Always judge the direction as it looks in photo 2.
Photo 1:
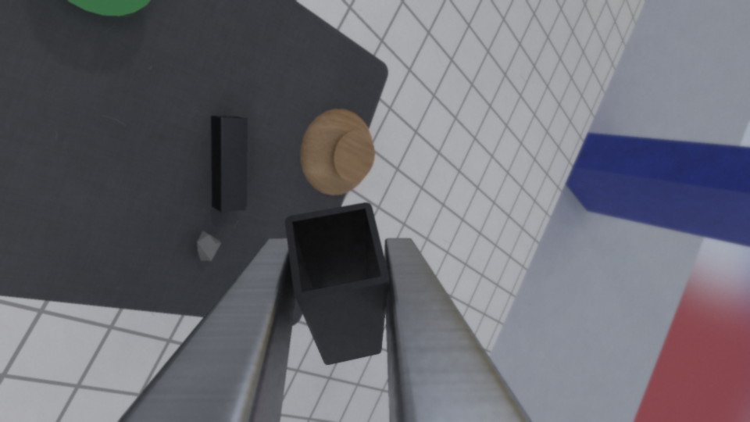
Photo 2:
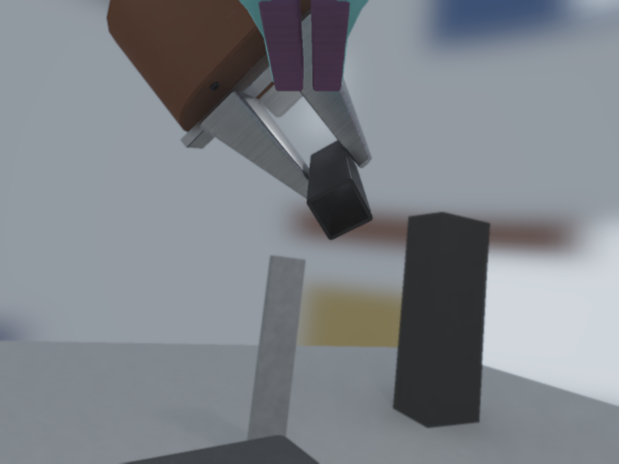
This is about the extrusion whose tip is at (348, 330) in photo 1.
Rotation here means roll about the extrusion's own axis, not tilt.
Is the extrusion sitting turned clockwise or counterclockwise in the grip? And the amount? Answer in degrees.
Clockwise, 11°

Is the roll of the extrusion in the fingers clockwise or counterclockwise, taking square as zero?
Clockwise
